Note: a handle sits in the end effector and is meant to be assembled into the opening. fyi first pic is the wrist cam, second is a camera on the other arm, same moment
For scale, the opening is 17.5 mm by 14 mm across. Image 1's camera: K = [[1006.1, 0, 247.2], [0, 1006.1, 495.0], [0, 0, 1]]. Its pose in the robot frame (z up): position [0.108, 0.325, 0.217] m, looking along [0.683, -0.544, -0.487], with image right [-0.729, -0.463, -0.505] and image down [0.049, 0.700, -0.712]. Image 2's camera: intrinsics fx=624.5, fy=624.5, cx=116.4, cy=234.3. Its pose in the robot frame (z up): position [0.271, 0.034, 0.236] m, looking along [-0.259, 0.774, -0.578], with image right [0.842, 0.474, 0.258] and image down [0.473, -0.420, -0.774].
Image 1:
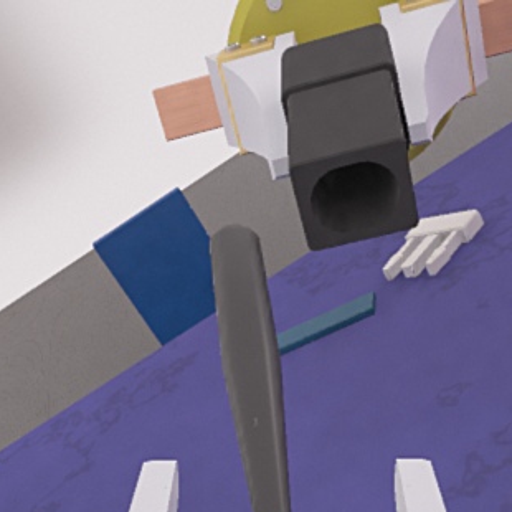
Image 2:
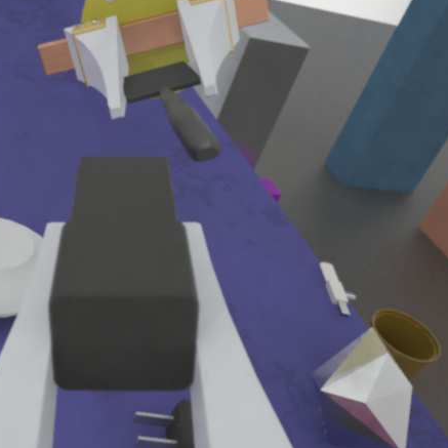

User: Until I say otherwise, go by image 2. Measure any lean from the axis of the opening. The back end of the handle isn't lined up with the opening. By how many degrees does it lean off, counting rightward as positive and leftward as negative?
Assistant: -5.8°
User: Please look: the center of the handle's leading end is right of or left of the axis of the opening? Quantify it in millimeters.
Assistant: 23.5 mm right
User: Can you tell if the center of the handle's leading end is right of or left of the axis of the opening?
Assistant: right
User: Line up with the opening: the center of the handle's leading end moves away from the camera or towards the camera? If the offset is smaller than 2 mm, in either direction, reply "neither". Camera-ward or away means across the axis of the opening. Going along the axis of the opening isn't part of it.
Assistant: neither
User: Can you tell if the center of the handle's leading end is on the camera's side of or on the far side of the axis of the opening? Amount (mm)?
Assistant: 1.1 mm to the camera's side
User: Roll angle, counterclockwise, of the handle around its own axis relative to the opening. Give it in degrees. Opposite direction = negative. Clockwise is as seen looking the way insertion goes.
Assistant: -13.7
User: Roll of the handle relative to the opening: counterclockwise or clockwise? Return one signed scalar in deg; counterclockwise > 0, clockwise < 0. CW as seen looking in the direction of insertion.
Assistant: -13.7
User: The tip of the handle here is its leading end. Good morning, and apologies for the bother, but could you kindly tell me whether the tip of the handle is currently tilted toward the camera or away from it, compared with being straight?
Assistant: Toward
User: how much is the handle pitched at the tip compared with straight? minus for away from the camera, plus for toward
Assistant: +4.3°
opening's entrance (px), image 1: [355, 197]
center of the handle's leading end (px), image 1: [233, 232]
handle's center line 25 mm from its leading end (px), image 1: [244, 310]
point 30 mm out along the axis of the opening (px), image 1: [364, 276]
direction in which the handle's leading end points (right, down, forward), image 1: [-0.08, -0.72, 0.69]
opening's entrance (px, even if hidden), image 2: [123, 189]
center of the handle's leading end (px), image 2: [207, 154]
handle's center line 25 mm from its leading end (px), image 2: [190, 129]
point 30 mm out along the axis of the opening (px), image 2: [123, 146]
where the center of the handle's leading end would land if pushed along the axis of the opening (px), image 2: [213, 172]
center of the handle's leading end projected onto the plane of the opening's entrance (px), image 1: [235, 202]
